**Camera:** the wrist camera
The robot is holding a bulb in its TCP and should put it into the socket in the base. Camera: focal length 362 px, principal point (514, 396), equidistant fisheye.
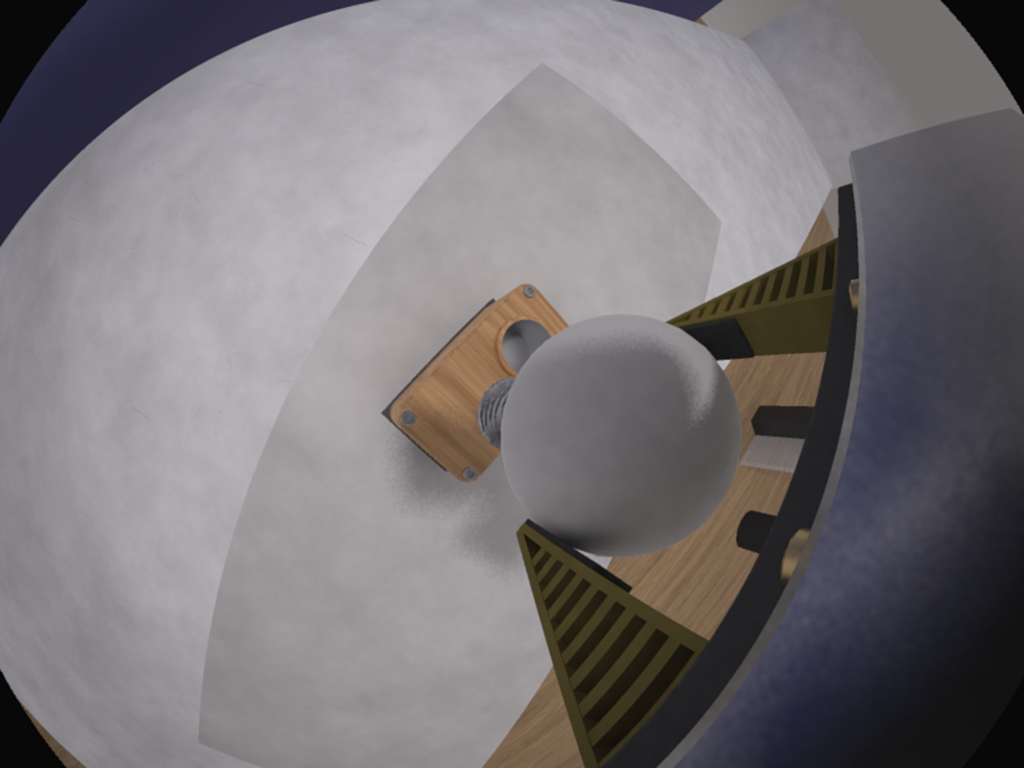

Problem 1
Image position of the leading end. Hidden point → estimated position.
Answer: (510, 413)
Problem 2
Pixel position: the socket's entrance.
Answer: (528, 347)
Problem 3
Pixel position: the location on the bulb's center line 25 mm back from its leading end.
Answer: (546, 421)
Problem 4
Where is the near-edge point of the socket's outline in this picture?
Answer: (502, 349)
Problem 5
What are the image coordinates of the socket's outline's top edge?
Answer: (524, 319)
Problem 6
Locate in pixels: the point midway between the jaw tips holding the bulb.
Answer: (612, 432)
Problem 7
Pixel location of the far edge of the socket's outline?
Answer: (552, 345)
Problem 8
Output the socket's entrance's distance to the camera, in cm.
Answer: 17.0 cm
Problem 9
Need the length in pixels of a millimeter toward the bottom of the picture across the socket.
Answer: 2.1
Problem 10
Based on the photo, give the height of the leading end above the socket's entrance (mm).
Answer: 35.9
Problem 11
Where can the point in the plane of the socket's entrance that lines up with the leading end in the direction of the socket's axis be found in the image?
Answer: (478, 410)
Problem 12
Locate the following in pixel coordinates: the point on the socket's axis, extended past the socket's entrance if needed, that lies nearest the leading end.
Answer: (569, 335)
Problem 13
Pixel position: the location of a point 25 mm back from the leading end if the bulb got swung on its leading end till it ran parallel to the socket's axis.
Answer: (545, 417)
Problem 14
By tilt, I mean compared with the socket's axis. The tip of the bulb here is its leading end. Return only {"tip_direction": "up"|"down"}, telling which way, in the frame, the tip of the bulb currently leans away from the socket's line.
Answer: {"tip_direction": "up"}
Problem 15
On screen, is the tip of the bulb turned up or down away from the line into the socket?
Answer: up
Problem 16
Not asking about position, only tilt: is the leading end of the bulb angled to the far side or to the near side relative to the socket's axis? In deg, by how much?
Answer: 1° to the near side
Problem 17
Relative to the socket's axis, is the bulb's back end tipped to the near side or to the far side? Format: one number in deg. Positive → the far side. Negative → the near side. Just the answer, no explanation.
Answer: +1
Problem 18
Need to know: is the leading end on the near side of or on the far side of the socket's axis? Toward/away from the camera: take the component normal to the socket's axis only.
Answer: Near side
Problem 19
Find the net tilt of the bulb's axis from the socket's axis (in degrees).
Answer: 3
